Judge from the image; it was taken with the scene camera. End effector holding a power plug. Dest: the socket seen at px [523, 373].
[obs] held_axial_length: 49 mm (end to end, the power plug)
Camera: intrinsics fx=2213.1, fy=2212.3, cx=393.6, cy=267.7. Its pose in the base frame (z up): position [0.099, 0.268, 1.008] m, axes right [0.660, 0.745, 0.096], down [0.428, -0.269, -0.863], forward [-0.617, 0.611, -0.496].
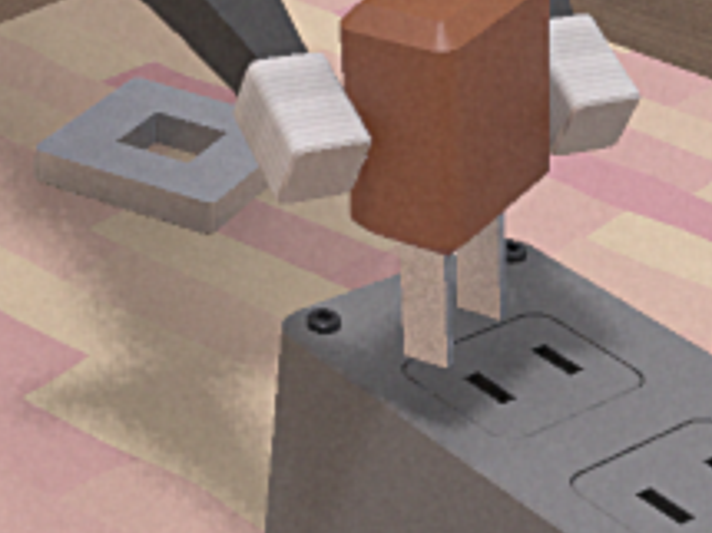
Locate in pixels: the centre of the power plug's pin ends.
(455, 336)

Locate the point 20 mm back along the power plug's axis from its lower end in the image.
(451, 199)

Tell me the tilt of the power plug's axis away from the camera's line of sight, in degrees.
57

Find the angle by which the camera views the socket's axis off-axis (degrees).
58

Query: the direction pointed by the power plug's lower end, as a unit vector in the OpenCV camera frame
[0.04, 0.85, 0.52]

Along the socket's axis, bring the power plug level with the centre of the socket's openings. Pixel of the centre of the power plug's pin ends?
(445, 412)

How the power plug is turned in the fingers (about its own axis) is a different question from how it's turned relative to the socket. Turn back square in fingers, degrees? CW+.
+28°

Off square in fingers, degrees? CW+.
-28°

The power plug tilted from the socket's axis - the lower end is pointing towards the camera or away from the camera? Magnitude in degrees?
3° away

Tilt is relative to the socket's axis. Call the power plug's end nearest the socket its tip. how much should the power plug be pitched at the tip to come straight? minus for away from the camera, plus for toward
+3°

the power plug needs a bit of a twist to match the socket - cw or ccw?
cw

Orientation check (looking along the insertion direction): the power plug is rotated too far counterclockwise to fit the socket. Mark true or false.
True

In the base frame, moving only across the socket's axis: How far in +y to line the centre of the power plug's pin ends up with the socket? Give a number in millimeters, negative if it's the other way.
15

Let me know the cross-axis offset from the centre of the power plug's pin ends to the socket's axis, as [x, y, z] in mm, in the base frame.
[-1.0, 15.2, 0.0]

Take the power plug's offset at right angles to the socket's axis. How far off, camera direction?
12 mm too close to the camera.

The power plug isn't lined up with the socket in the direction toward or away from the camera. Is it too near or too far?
Too near

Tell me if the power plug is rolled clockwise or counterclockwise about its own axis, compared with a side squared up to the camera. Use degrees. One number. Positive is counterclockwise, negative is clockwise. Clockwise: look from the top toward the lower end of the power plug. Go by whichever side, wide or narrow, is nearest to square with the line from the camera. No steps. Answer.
-33

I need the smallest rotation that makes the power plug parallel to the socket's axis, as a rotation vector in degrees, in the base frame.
[-7, 4, 0]
